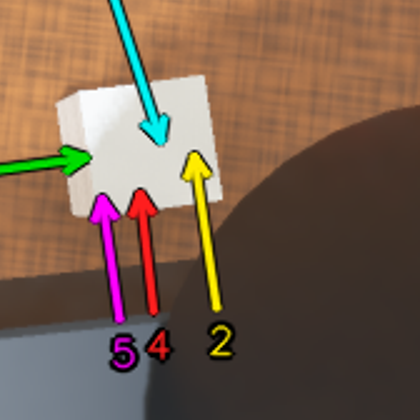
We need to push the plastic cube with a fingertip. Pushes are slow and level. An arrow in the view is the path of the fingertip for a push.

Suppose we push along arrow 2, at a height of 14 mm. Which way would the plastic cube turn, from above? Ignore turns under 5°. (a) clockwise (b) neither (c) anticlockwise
c
